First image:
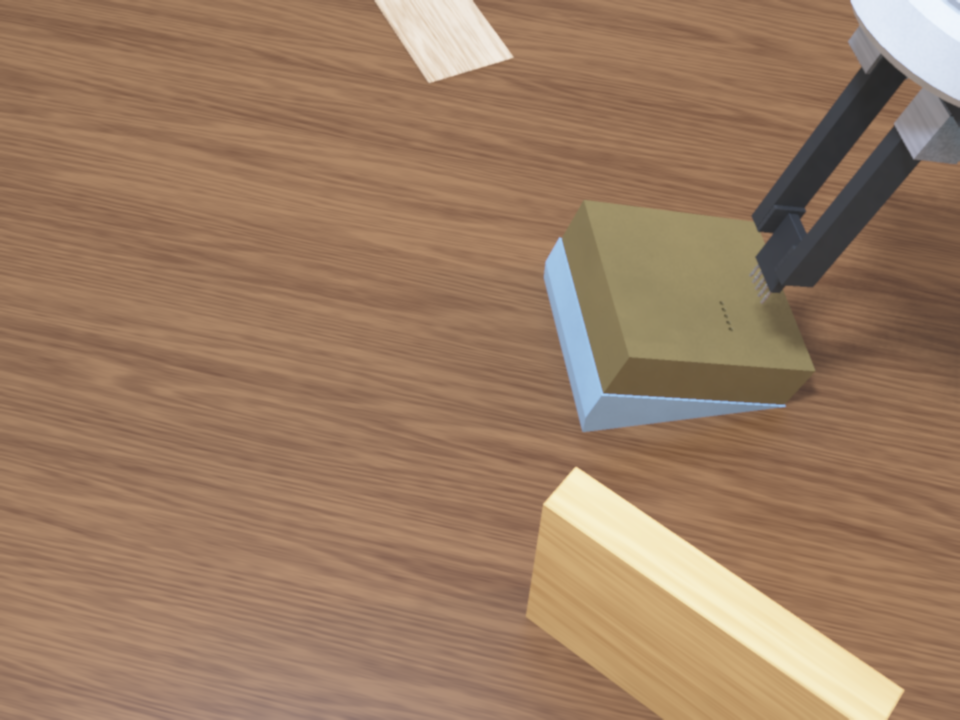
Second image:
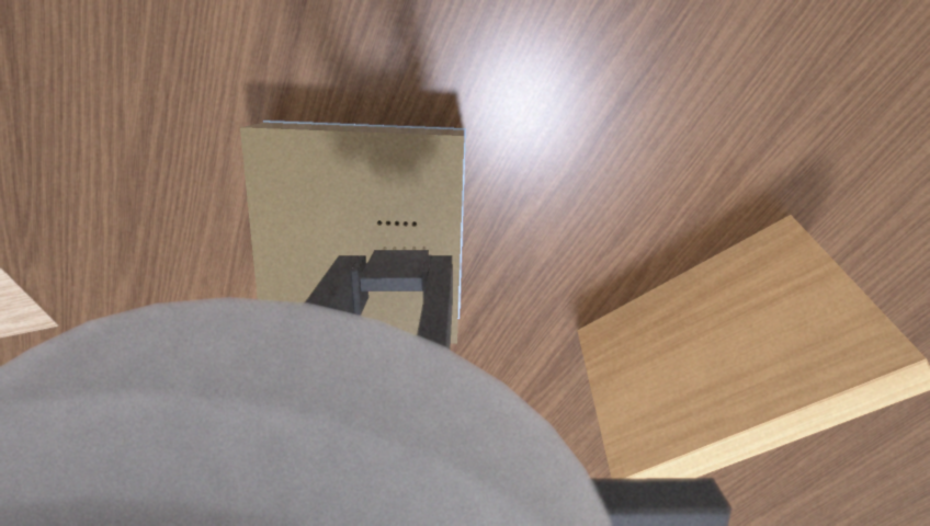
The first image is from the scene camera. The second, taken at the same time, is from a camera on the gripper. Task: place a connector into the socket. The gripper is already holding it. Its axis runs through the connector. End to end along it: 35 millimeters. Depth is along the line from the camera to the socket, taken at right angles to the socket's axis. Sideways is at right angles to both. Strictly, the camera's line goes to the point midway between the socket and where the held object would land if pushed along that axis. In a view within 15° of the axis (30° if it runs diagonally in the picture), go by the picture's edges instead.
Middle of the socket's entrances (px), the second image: [396, 223]
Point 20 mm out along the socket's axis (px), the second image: [389, 237]
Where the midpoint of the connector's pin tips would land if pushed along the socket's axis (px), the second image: [411, 229]
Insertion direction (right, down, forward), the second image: [-0.01, -0.32, 0.95]
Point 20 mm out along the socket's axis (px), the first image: [749, 286]
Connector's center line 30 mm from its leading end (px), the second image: [393, 278]
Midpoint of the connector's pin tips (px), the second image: [404, 248]
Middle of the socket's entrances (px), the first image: [726, 316]
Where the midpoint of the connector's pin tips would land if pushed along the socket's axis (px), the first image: [726, 326]
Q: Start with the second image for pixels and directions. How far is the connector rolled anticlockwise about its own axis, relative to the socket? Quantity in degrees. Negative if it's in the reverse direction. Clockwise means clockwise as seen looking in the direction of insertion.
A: +2.2
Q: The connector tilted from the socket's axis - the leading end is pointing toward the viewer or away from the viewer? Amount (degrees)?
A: 0.0°
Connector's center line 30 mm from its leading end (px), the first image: [795, 240]
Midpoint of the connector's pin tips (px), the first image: [756, 289]
